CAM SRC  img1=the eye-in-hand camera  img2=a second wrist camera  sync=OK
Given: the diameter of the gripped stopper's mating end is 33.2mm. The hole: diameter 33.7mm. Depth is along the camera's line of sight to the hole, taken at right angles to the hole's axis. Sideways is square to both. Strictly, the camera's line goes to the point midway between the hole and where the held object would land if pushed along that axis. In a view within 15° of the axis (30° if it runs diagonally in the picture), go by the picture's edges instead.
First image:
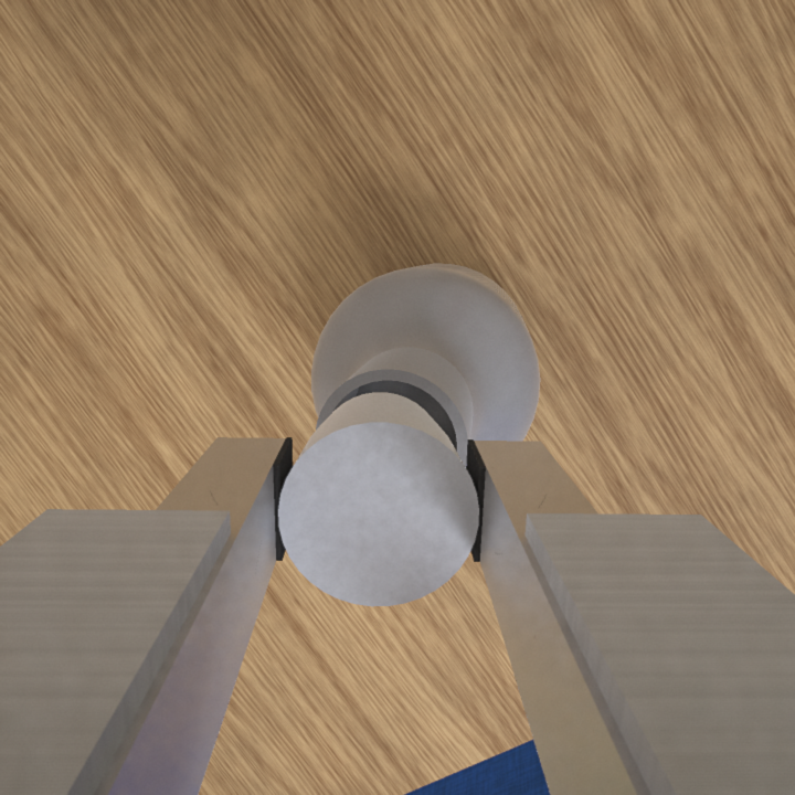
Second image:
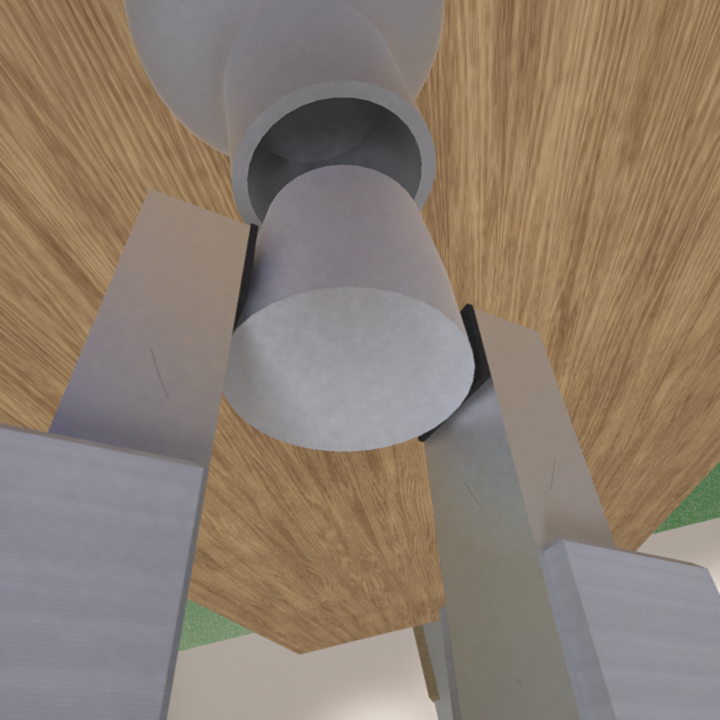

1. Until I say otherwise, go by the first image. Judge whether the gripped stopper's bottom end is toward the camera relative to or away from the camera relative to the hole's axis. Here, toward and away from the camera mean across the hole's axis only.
toward

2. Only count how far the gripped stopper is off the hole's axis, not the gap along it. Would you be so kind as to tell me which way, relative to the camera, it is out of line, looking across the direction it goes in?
Toward the camera

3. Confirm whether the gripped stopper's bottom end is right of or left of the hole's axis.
left

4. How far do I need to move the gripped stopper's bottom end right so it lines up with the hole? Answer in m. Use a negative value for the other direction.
0.0013

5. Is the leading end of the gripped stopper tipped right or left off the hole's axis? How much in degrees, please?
9 degrees left

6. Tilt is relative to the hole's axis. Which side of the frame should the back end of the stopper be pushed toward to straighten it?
Left
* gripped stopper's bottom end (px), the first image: [380, 452]
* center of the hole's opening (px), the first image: [390, 445]
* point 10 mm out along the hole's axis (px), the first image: [383, 459]
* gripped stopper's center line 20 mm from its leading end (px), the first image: [379, 487]
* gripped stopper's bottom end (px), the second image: [343, 238]
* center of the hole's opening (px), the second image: [336, 184]
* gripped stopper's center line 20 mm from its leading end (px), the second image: [345, 315]
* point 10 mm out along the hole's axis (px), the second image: [345, 217]
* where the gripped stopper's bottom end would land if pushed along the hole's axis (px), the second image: [332, 195]
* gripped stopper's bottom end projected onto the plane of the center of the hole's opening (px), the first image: [389, 435]

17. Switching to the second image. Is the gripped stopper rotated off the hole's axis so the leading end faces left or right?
right

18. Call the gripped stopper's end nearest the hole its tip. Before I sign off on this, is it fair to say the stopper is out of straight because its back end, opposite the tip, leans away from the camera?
No

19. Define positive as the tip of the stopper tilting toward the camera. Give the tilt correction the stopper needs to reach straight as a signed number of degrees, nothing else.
7
